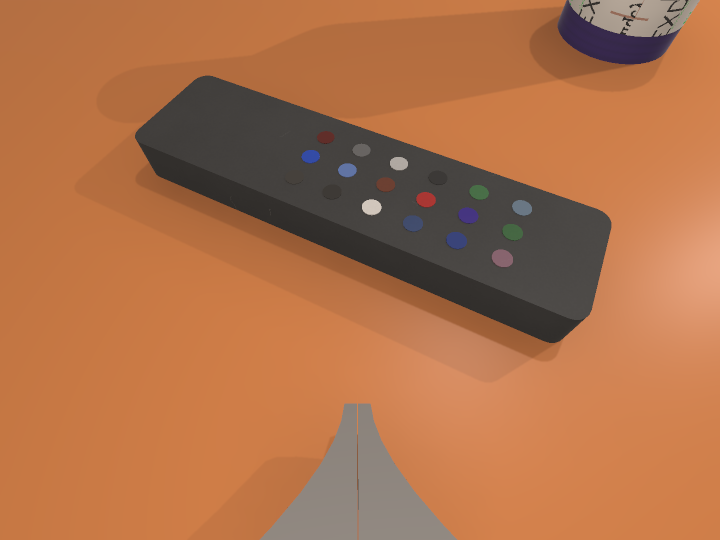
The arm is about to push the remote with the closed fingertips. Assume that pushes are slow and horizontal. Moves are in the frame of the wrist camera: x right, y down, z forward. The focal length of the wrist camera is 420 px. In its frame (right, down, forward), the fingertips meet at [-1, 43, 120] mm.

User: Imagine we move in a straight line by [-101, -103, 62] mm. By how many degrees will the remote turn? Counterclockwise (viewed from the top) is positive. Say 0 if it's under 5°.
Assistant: 0
